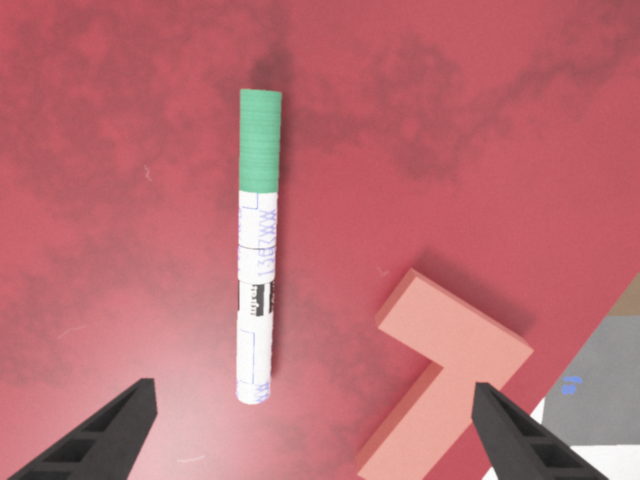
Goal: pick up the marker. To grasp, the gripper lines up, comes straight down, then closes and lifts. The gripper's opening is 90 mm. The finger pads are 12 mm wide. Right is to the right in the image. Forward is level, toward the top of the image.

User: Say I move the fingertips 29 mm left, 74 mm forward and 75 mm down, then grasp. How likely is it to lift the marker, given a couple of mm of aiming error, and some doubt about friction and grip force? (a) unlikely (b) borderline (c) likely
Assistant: b

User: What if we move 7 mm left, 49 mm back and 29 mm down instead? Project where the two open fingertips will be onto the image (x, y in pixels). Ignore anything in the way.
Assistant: [179, 460] and [416, 463]

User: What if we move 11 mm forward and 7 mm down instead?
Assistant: [160, 349] and [468, 353]

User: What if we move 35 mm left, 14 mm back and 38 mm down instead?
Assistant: [102, 365] and [341, 368]
